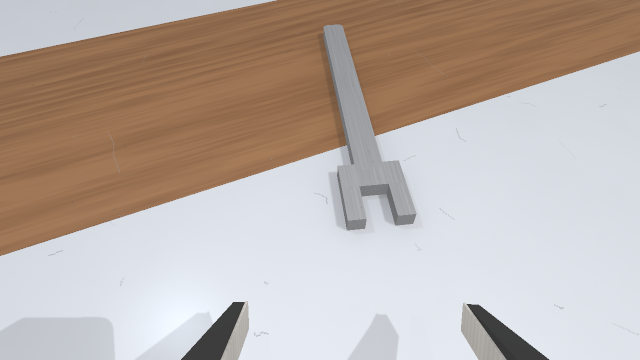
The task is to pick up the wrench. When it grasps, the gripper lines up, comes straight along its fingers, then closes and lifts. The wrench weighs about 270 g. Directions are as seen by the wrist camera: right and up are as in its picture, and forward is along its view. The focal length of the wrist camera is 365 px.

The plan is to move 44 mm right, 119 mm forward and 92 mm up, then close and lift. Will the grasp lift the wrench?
No.
